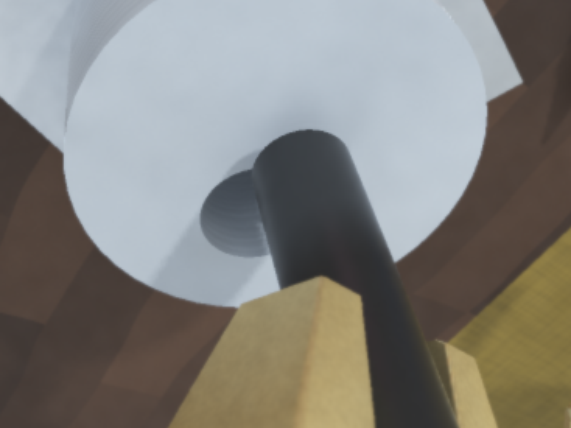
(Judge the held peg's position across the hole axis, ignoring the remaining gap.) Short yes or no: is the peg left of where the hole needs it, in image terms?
No
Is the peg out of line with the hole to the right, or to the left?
right
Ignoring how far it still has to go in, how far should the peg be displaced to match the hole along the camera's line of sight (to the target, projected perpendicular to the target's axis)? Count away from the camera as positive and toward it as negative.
+10.9 mm
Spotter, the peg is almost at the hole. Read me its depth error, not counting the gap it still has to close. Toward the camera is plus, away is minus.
+10.9 mm
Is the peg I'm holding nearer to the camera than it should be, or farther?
It's nearer than it should be.
